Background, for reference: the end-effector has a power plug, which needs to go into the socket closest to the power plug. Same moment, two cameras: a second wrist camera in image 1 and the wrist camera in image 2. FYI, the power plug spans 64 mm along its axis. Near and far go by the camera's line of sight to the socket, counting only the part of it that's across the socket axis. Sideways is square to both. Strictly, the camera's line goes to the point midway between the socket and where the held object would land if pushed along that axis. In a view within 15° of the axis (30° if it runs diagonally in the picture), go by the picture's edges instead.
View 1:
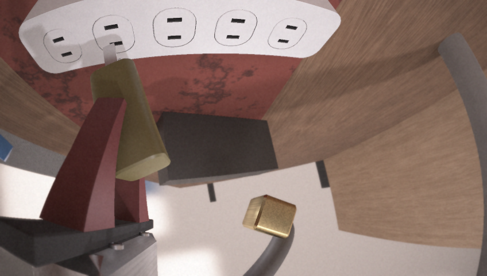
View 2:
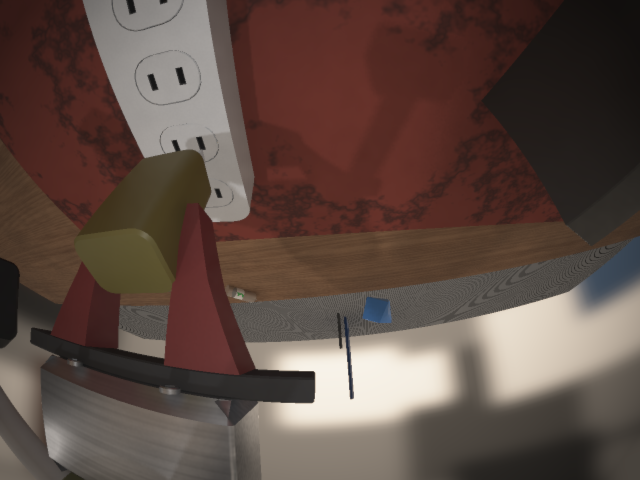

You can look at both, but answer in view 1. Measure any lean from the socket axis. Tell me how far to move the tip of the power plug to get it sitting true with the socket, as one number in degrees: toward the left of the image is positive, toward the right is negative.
-16°
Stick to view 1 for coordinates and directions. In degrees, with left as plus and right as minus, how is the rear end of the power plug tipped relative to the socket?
-16°
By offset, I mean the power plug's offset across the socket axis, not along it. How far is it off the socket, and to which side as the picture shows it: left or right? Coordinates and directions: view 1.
1.6 mm to the right
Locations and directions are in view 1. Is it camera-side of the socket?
No.
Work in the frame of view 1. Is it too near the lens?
No
